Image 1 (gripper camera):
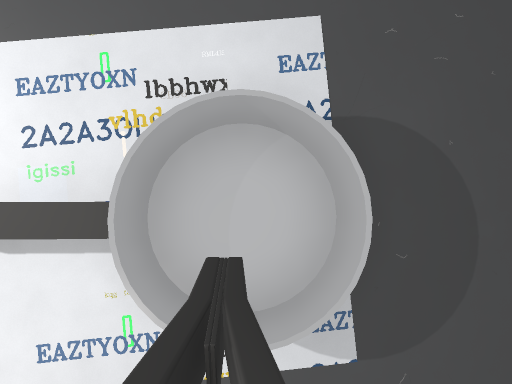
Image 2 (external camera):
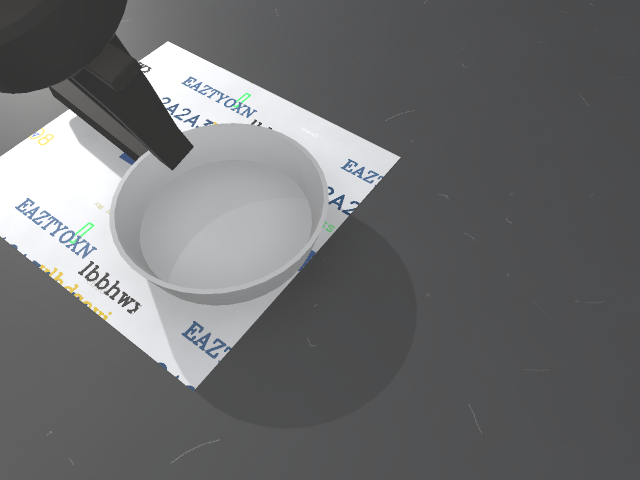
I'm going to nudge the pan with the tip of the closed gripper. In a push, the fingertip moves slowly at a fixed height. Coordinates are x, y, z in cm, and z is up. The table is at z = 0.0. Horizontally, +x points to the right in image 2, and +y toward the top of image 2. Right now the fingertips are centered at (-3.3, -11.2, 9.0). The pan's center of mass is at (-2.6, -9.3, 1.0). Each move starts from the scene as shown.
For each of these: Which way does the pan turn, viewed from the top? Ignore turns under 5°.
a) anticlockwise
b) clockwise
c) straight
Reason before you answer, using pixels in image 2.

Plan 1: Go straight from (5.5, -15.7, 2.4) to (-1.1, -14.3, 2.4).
Center of mass: (214, 209)
Path: (321, 270) to (224, 254)
Looking along the push, its line passes 4.6 cm left of the center of mass.
Pushing on the left turns it clockwise.
Answer: b

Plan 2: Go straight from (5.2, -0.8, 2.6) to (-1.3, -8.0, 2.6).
Center of mass: (214, 209)
Path: (317, 115) to (230, 182)
Looking along the push, its line passes 0.1 cm left of the center of mass.
That leaves almost no lever to turn it.
Answer: c
